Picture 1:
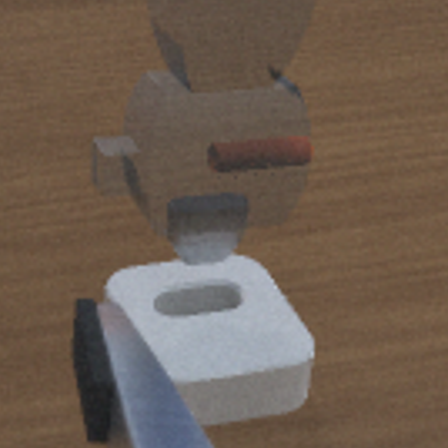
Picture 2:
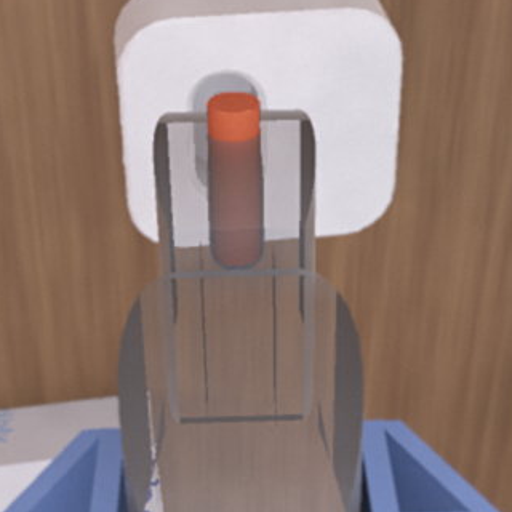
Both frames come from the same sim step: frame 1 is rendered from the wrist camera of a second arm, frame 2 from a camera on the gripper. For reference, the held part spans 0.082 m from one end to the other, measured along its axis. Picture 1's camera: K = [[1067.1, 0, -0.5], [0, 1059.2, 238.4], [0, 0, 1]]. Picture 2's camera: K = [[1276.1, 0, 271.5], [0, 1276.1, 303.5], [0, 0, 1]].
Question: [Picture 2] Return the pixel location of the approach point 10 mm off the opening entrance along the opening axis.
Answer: (235, 173)

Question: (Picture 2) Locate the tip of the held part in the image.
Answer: (234, 167)

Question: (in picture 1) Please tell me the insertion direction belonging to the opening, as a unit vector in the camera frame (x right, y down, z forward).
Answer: [0.04, 0.83, 0.56]

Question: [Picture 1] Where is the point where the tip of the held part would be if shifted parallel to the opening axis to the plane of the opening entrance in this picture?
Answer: (200, 296)

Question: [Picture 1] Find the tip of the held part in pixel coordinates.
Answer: (203, 259)

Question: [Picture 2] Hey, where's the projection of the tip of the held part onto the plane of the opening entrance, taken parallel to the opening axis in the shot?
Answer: (226, 133)

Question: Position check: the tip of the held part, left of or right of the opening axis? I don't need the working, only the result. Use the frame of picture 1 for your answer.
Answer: Right

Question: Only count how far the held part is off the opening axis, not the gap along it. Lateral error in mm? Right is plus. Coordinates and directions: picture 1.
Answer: 1 mm

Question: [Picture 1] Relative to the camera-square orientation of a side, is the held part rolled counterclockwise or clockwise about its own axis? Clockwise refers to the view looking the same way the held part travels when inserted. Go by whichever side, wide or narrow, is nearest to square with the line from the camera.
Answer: Counterclockwise

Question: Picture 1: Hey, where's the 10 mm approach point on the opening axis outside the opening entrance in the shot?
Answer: (200, 258)

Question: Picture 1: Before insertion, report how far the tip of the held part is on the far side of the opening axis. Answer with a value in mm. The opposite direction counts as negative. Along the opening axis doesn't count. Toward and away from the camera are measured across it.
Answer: 0

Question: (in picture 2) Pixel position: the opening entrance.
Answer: (227, 138)

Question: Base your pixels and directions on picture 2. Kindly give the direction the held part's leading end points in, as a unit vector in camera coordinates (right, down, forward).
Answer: [-0.04, -0.54, 0.84]

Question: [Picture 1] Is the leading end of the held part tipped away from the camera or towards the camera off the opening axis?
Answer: Towards

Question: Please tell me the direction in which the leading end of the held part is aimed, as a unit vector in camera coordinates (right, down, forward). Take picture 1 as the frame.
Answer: [0.01, 0.89, 0.46]

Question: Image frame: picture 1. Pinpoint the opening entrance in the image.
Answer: (197, 297)

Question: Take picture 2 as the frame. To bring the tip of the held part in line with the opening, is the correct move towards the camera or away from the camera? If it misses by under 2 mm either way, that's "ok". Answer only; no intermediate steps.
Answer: ok
